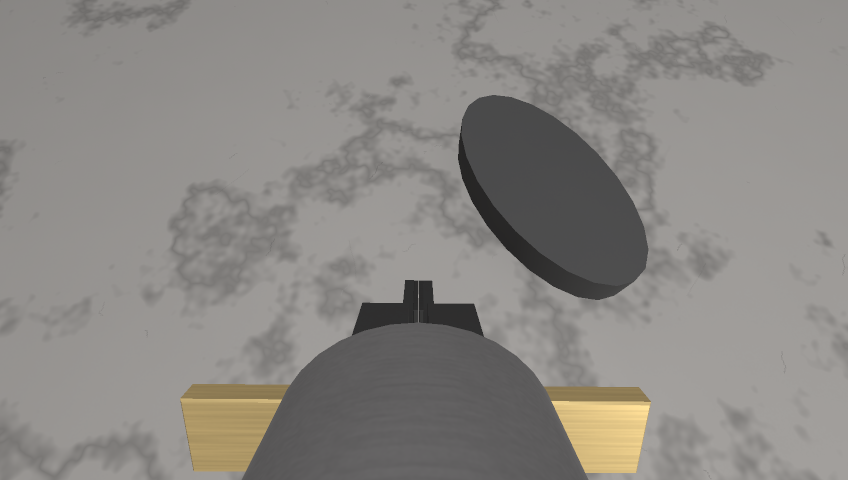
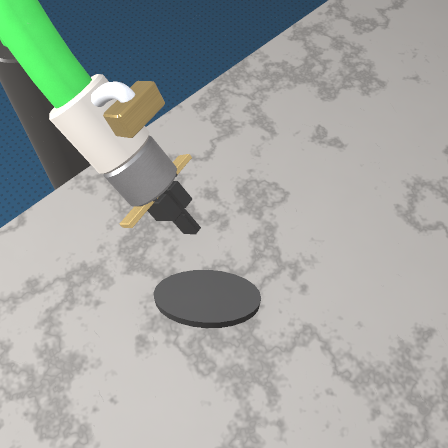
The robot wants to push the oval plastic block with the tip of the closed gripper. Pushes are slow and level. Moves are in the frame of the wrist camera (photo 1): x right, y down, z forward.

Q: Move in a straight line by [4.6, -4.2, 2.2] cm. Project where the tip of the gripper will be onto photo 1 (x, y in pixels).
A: [525, 201]

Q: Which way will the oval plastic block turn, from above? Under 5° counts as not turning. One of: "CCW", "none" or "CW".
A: none

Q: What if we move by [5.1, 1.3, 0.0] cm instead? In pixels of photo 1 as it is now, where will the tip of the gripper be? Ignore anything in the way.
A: [555, 343]

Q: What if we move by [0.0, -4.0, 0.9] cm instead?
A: [418, 205]
